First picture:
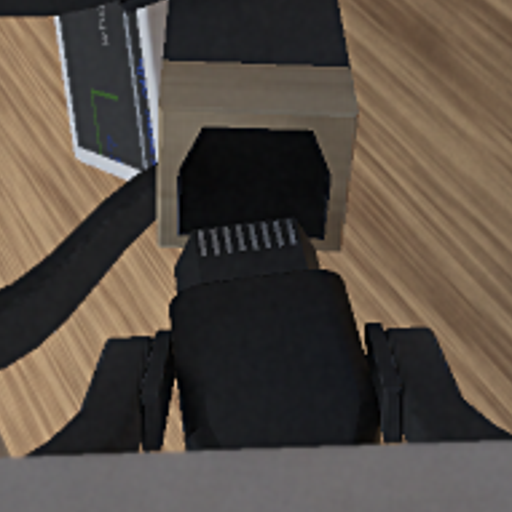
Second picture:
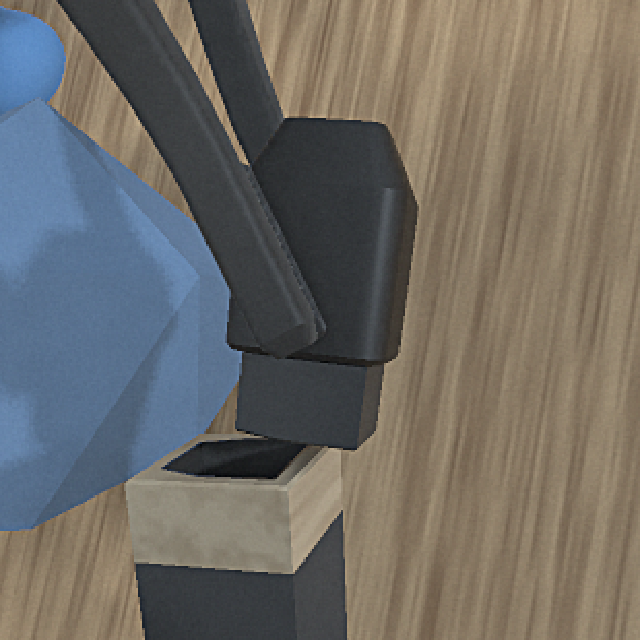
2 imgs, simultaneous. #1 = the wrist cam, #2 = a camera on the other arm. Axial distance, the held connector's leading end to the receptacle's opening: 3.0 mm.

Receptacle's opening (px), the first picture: (254, 184)
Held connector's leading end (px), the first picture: (245, 264)
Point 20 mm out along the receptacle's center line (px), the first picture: (259, 318)
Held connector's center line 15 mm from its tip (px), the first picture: (268, 381)
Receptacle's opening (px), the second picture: (238, 456)
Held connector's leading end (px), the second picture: (306, 433)
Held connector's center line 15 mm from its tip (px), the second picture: (323, 287)
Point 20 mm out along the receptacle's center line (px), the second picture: (223, 270)
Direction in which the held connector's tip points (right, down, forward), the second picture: [-0.10, 0.96, 0.25]
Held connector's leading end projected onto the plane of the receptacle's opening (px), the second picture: (308, 460)
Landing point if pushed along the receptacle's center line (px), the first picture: (244, 246)

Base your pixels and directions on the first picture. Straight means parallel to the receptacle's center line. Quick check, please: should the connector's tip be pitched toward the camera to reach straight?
No

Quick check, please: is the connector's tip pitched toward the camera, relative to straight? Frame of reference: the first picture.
Yes

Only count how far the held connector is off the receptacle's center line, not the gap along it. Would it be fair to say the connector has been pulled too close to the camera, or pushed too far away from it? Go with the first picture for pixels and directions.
pushed

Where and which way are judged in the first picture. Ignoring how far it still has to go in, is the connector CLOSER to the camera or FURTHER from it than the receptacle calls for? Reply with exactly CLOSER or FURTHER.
FURTHER

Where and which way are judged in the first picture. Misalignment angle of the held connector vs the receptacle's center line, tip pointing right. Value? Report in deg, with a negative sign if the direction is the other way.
-8

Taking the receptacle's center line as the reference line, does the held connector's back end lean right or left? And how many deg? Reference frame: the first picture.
8° right

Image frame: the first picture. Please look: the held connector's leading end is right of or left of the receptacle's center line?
Left

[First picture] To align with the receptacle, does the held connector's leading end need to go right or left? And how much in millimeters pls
1.2 mm right

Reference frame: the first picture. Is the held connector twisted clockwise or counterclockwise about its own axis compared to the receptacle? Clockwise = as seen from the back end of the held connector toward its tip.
Counterclockwise

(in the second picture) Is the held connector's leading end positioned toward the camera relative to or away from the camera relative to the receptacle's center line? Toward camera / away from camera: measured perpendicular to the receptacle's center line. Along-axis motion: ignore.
Toward

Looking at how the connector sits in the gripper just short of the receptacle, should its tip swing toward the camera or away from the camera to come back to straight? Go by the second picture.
Its tip should swing 5° away from the camera.
